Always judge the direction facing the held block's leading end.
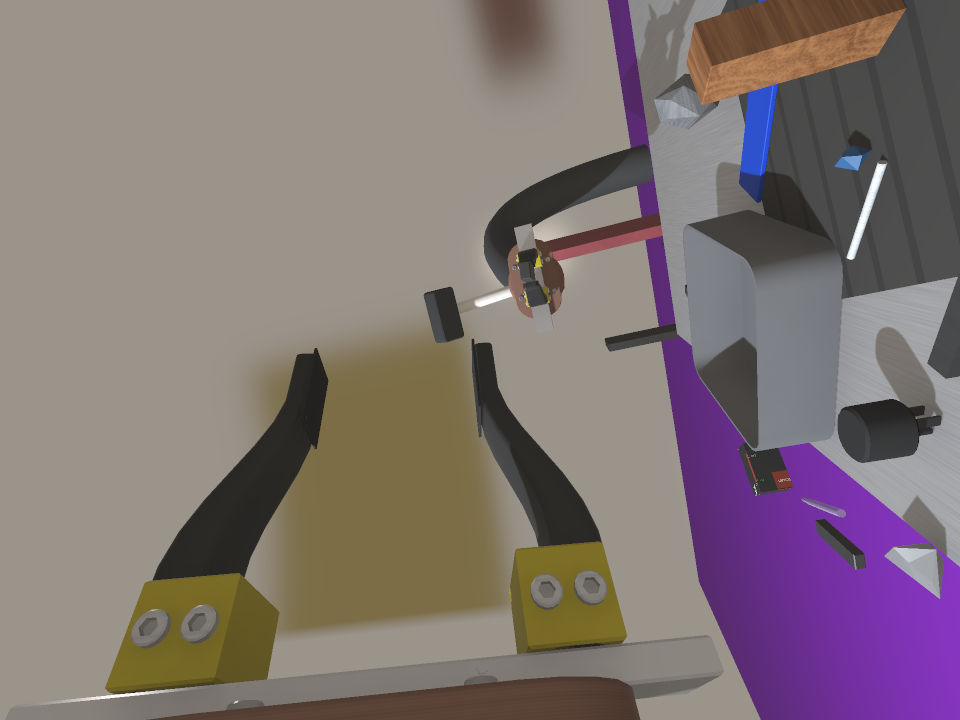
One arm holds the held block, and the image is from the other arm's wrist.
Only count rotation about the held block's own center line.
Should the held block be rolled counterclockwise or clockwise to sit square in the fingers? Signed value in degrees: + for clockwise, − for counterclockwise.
-6
